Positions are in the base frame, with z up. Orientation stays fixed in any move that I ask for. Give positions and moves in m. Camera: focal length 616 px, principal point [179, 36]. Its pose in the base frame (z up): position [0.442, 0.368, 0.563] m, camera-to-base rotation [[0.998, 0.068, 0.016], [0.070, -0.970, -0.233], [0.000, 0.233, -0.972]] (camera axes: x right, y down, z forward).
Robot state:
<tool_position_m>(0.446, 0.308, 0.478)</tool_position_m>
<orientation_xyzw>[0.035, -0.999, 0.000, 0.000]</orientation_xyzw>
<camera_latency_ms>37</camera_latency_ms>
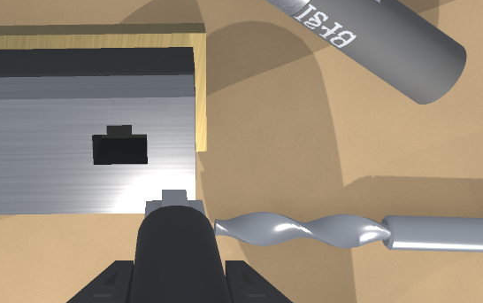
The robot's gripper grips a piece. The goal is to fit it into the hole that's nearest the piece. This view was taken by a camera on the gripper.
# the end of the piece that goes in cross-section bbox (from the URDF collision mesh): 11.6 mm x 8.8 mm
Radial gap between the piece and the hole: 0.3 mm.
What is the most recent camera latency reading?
37 ms
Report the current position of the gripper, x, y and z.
(0.446, 0.308, 0.478)
